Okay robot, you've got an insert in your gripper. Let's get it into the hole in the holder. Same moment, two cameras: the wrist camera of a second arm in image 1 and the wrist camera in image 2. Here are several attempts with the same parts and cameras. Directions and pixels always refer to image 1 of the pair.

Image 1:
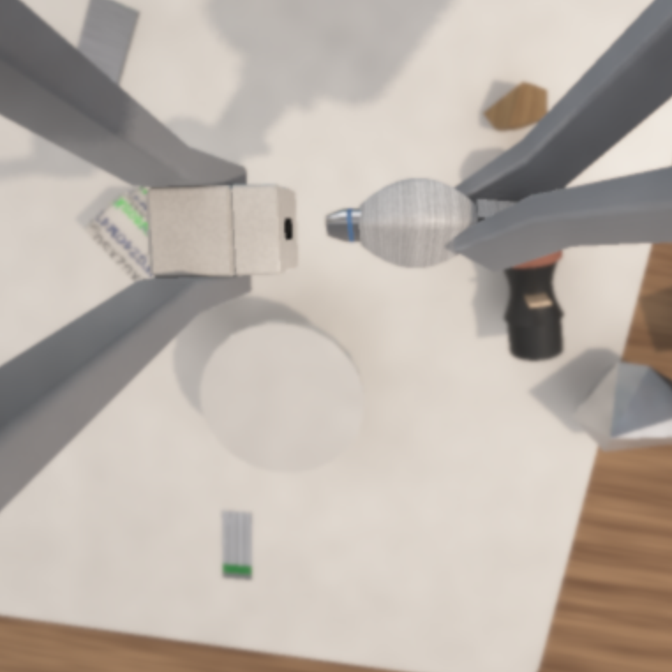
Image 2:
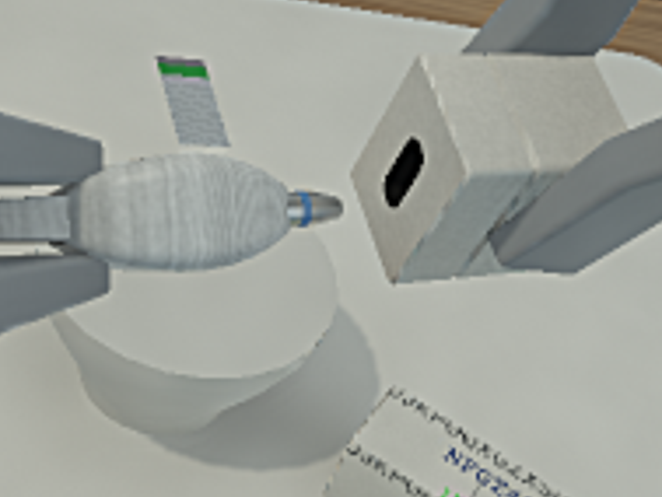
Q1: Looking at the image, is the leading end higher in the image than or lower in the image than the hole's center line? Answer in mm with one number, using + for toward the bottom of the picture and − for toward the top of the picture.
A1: -0.4
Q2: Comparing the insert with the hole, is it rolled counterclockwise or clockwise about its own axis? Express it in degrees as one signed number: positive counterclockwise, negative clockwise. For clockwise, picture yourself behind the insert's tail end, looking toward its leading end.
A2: -32
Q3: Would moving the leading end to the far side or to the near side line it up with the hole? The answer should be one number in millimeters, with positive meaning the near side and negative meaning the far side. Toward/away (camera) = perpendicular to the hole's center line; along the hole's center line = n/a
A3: +5.6
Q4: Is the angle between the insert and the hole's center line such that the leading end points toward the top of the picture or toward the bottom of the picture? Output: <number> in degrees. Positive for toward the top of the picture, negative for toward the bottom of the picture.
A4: +1
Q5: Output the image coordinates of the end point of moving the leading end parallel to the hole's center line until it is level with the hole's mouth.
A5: [293, 226]

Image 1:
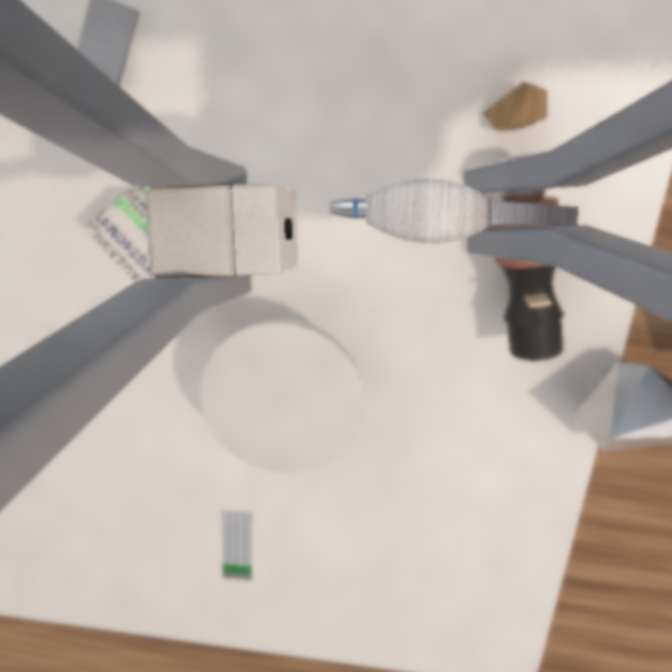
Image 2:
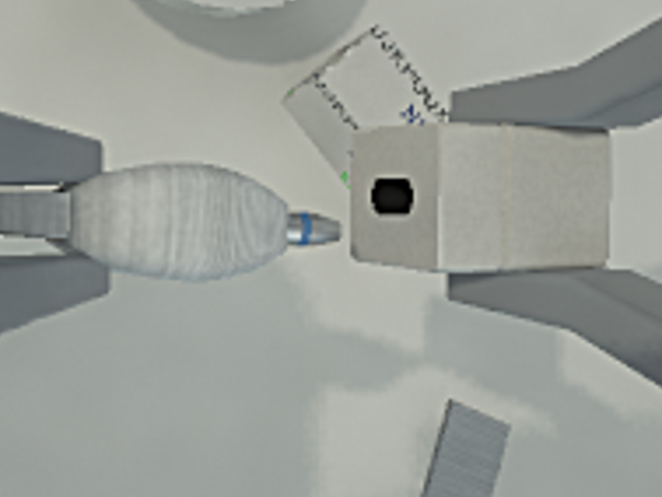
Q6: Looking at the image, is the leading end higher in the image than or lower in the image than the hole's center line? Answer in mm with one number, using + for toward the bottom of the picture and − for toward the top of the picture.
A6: -3.9
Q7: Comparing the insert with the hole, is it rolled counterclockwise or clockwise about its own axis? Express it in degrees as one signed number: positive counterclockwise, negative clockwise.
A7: +2
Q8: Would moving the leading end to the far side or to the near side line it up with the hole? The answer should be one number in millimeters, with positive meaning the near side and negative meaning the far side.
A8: -1.6
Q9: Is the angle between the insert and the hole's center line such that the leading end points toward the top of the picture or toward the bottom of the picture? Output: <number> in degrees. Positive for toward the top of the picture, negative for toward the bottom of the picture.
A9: +3
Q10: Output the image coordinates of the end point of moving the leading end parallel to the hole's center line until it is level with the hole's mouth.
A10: [286, 208]

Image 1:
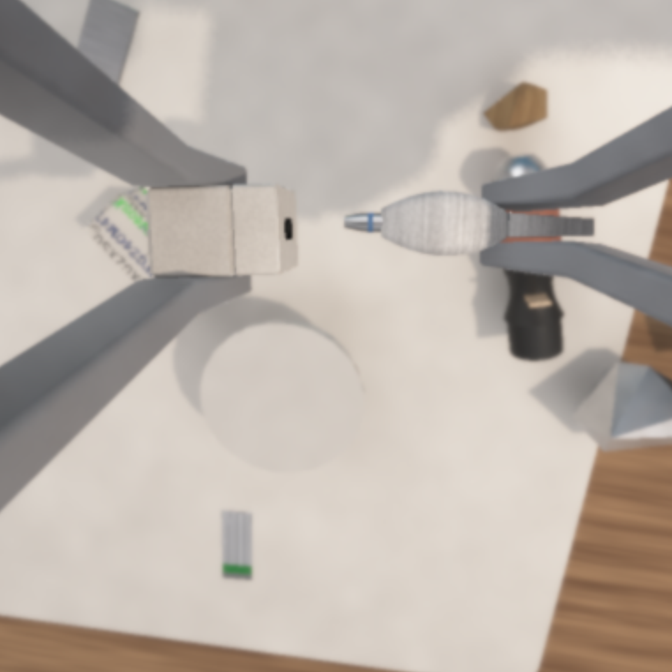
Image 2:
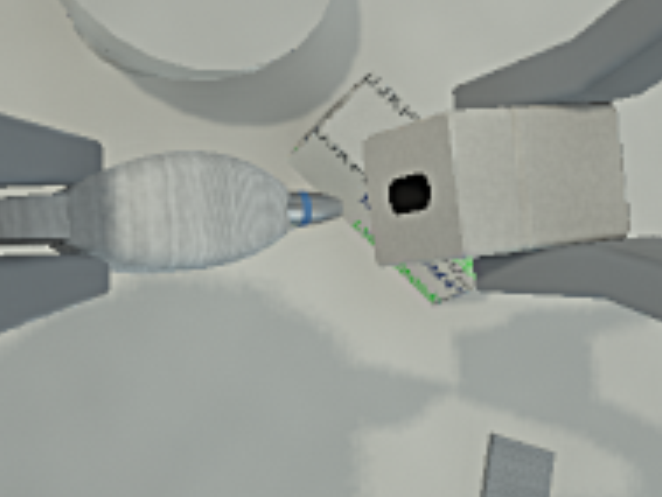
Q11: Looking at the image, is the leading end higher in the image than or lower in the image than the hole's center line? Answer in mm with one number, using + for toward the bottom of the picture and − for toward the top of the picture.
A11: -1.0
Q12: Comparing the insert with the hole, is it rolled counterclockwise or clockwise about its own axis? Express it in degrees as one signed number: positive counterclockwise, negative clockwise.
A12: -1
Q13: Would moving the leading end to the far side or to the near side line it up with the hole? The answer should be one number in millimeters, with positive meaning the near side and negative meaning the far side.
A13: -2.4
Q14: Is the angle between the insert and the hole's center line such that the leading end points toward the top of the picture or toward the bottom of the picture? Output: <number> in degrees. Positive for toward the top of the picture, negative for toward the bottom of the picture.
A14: +3
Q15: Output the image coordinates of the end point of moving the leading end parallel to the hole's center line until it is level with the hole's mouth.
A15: [286, 223]

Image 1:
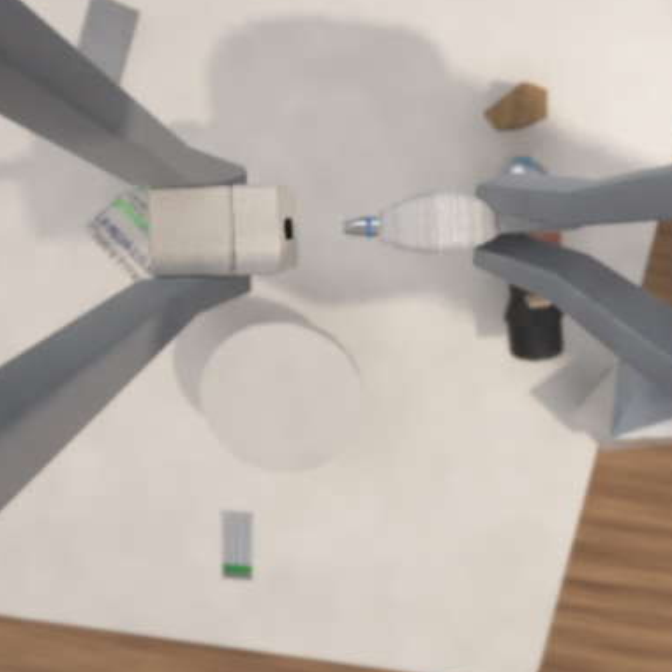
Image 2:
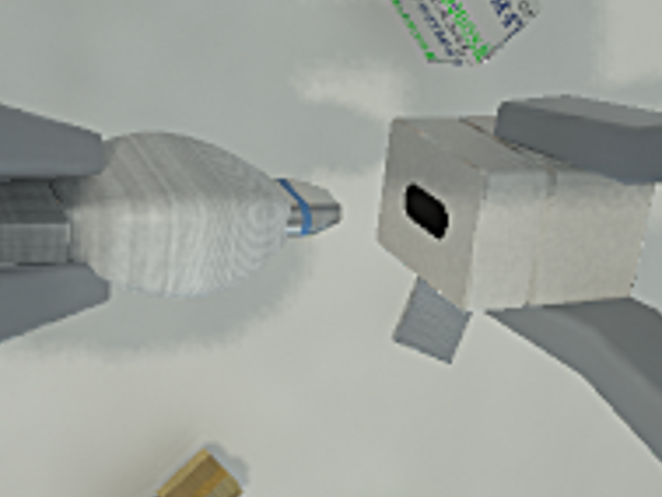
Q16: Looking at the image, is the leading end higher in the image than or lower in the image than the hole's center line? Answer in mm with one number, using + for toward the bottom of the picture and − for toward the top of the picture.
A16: +0.2
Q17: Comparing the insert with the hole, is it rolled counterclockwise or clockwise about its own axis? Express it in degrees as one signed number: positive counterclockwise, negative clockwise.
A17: -5
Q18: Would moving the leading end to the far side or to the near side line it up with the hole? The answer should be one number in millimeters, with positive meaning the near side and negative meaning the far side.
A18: +2.4
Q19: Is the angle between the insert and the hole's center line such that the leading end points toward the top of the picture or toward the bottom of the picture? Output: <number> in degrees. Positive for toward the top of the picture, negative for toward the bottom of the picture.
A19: 0
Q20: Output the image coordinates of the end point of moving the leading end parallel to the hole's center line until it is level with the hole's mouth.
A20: [290, 230]

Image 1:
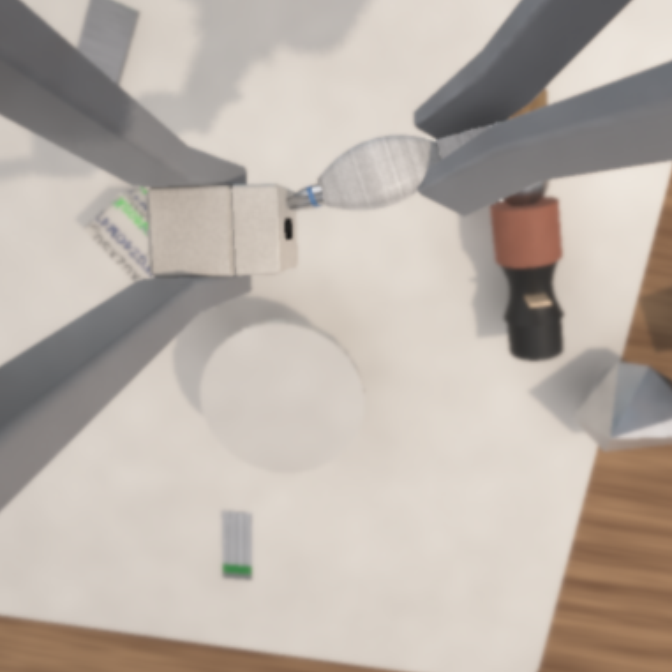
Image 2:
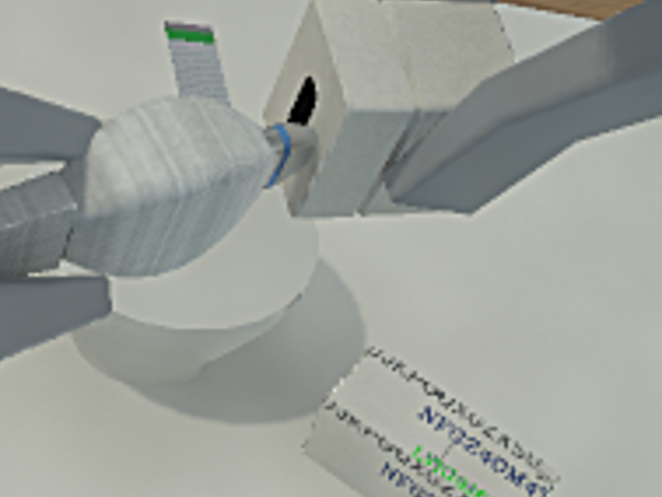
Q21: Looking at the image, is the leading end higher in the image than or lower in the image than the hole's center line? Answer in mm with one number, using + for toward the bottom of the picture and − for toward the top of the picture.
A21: -4.8
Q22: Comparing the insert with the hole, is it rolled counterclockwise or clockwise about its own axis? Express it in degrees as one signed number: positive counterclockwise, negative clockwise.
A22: -2
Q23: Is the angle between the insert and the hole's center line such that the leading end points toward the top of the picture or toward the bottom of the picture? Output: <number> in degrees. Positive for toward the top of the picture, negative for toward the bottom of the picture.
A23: -16
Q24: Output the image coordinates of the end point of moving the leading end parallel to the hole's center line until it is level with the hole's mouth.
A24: [287, 204]

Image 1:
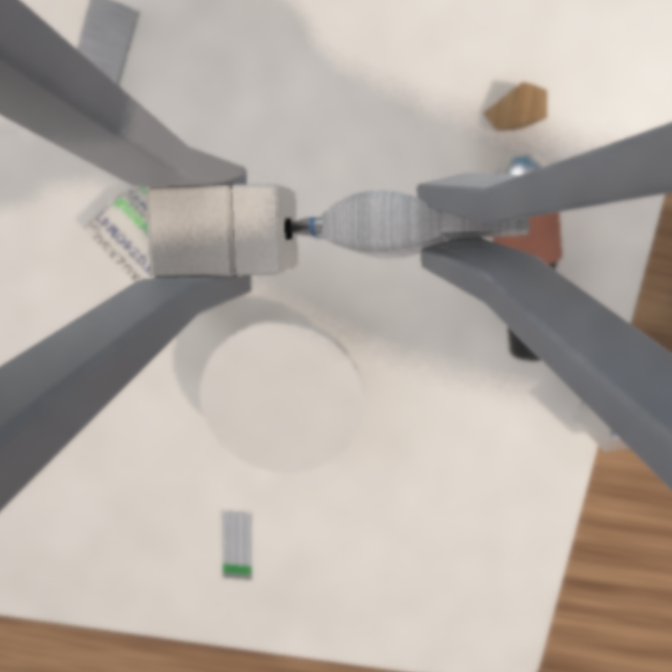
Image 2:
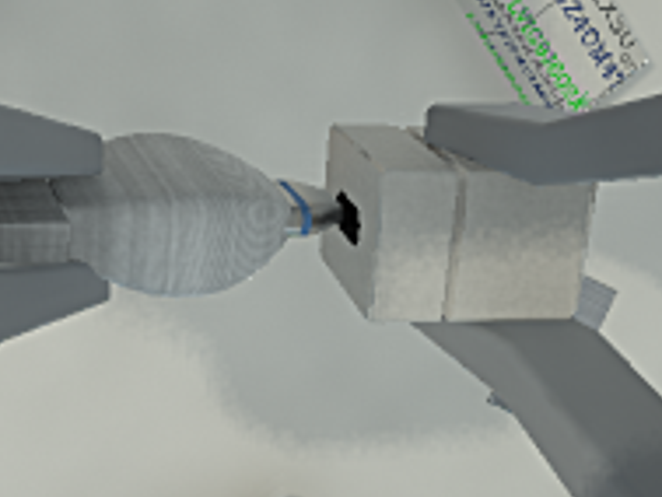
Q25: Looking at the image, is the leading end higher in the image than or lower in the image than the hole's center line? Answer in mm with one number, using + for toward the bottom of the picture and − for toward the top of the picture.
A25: 0.0
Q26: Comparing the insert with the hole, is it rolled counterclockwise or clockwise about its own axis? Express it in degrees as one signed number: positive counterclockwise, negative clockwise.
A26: -8
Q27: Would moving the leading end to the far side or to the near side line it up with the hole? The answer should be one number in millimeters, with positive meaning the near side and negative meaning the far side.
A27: +4.6
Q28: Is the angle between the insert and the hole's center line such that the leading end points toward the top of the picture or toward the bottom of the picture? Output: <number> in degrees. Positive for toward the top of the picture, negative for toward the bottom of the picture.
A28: 0
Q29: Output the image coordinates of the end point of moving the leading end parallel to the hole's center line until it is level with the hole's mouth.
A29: [292, 228]
